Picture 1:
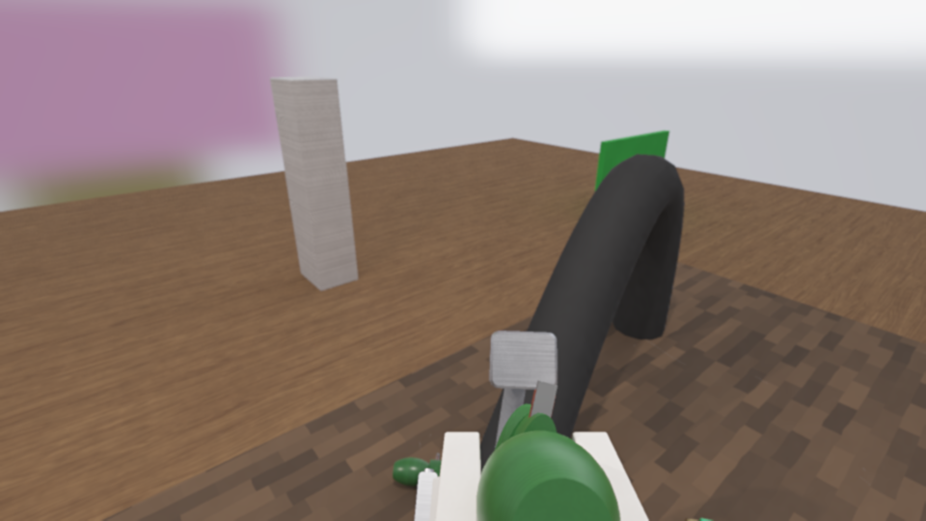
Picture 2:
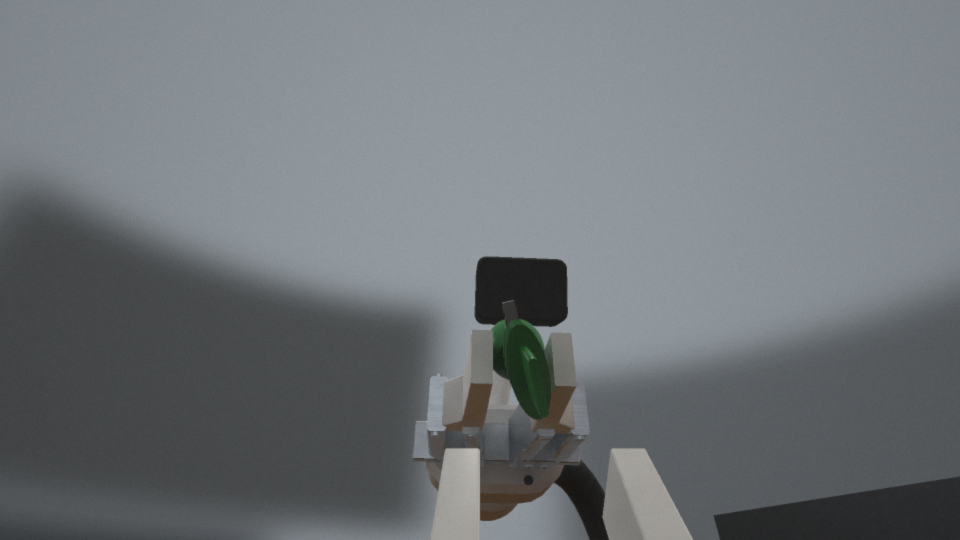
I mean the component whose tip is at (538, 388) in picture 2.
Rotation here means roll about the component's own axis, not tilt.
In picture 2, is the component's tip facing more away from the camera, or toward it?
toward
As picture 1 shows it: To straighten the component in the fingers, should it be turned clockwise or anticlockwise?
anticlockwise
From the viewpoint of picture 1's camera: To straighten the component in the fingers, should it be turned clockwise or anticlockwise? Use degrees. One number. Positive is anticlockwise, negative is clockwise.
+15
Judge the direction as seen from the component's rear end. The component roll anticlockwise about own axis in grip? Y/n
no
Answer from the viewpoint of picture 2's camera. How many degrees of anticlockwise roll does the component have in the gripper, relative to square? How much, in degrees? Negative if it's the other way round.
+15
